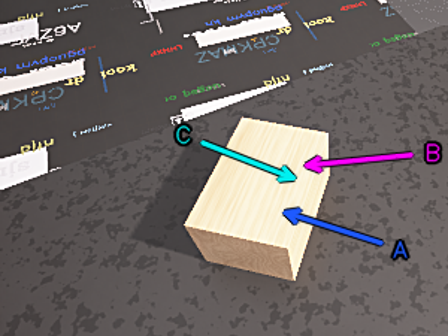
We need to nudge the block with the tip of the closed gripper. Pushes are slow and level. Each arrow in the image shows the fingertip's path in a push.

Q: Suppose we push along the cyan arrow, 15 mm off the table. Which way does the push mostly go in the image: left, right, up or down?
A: right

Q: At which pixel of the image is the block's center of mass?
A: (267, 196)

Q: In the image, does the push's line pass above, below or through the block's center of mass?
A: Above it

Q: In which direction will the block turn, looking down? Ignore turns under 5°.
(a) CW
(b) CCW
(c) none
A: a
